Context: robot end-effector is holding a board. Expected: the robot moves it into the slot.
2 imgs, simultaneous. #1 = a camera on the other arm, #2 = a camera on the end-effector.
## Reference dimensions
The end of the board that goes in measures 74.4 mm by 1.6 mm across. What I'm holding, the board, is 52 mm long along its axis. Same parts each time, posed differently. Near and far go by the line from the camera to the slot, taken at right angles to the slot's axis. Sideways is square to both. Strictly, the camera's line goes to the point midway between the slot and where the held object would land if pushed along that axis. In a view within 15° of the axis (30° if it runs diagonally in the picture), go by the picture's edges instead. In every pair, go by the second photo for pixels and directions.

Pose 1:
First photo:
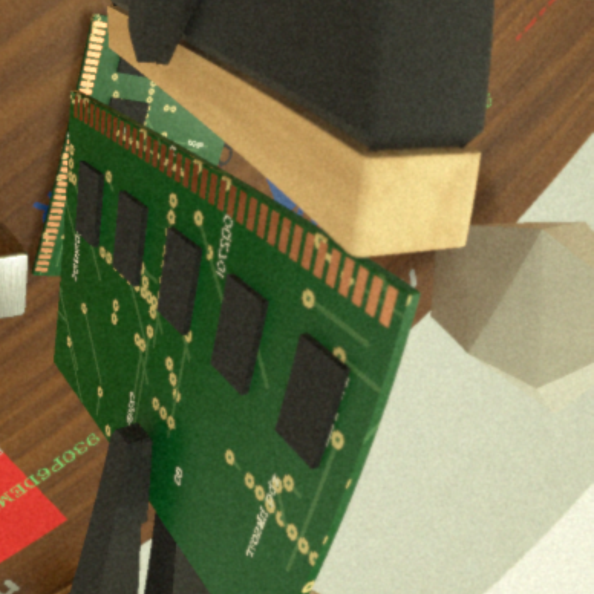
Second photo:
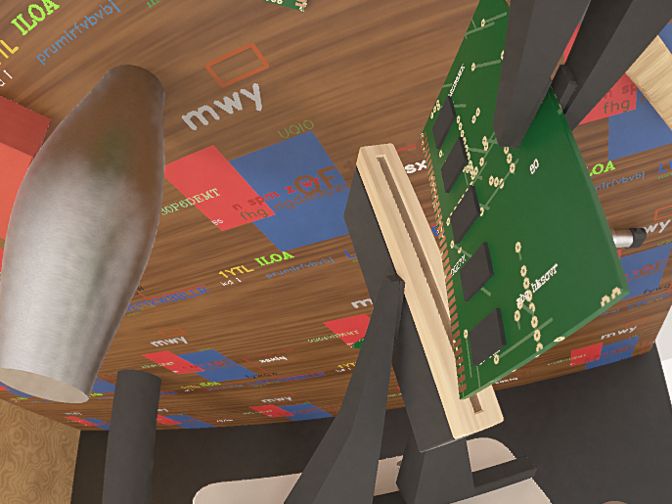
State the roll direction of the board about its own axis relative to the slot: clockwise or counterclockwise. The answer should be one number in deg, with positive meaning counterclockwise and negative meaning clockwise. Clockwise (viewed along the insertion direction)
-14

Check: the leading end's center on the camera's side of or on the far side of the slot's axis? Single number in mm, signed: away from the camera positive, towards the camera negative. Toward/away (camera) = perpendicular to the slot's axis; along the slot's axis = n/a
3.1

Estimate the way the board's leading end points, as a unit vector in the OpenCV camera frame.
[-0.14, 0.54, 0.83]

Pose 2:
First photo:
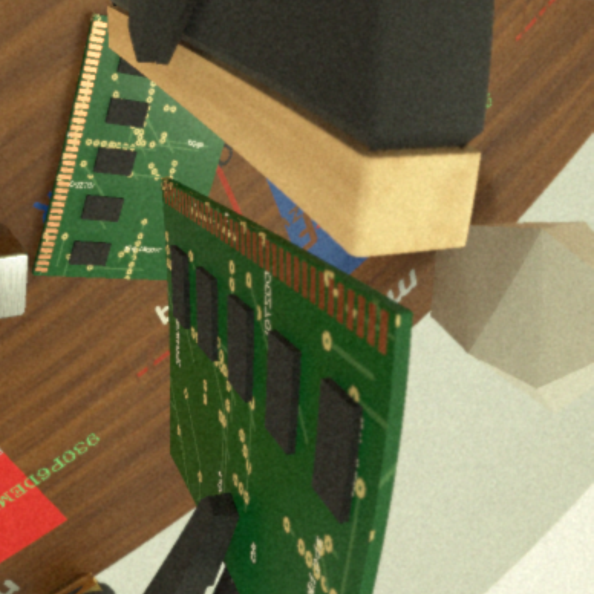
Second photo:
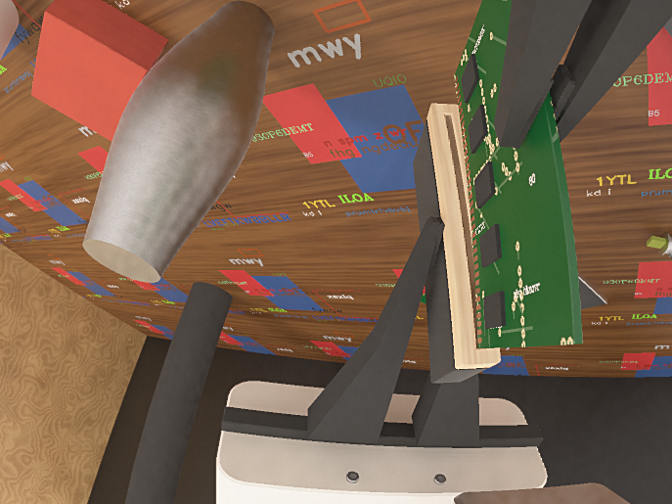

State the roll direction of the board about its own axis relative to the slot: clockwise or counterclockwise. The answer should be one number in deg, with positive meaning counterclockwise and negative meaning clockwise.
0

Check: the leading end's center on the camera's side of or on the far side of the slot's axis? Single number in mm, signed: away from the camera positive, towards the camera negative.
-3.5

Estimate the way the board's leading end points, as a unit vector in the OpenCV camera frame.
[0.06, 0.24, 0.97]

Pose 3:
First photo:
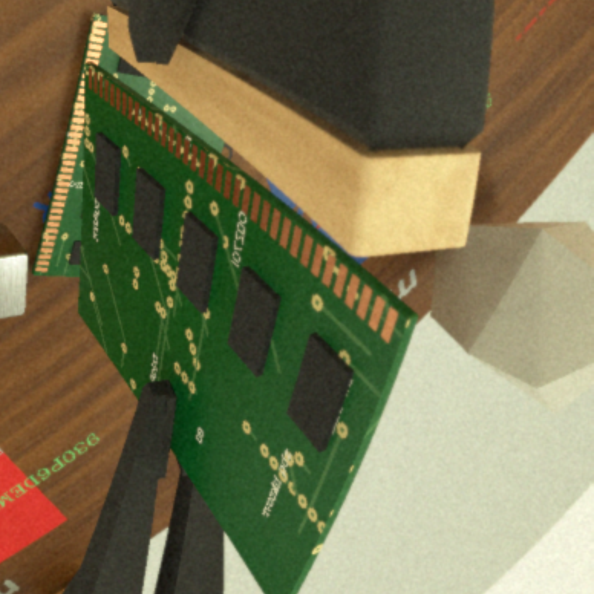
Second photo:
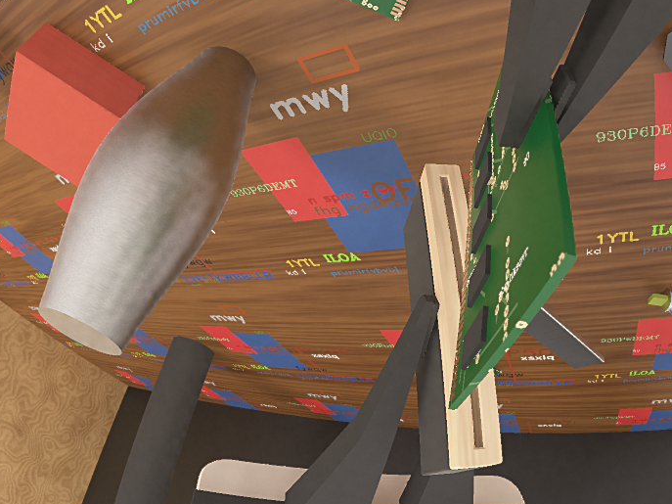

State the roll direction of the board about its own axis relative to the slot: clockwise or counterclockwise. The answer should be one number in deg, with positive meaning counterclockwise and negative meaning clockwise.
-15

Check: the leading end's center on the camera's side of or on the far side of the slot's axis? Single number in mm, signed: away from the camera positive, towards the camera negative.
3.7

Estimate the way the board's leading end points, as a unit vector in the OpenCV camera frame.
[-0.03, 0.63, 0.78]
